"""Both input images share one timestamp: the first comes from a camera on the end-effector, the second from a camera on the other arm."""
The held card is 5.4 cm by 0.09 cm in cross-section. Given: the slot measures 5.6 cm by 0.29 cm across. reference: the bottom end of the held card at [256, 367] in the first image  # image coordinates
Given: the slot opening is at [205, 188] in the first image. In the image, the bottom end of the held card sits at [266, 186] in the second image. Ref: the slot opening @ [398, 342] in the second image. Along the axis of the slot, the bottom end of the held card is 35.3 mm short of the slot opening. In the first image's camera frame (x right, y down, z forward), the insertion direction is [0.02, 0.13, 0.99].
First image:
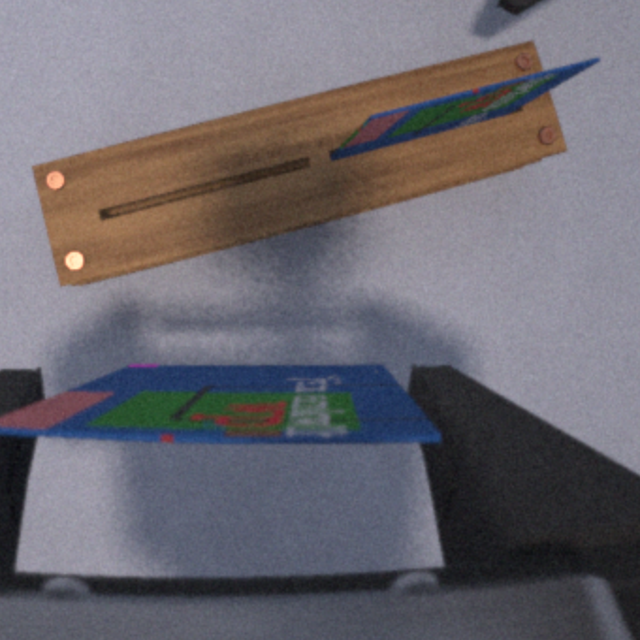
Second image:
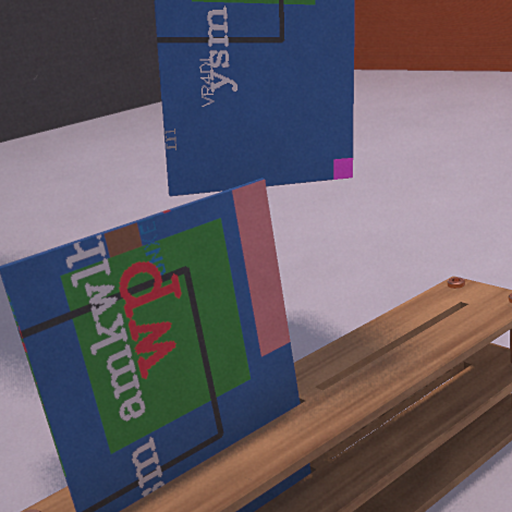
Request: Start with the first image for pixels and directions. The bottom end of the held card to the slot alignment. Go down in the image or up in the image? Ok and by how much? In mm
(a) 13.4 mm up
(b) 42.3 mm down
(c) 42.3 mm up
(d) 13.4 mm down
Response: c
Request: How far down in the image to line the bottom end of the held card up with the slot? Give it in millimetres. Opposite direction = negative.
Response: -42.3
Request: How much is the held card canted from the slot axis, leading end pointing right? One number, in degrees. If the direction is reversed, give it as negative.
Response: 8
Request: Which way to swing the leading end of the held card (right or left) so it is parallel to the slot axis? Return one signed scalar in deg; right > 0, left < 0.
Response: -8
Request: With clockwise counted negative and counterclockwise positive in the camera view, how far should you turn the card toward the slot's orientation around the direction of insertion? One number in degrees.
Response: +14°
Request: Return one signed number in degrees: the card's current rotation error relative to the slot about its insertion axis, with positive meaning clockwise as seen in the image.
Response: 14
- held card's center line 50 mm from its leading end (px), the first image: [233, 398]
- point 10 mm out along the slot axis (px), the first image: [205, 184]
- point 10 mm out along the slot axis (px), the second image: [394, 306]
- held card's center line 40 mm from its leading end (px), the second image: [261, 28]
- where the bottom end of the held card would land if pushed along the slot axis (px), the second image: [285, 305]
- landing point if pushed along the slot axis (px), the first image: [247, 353]
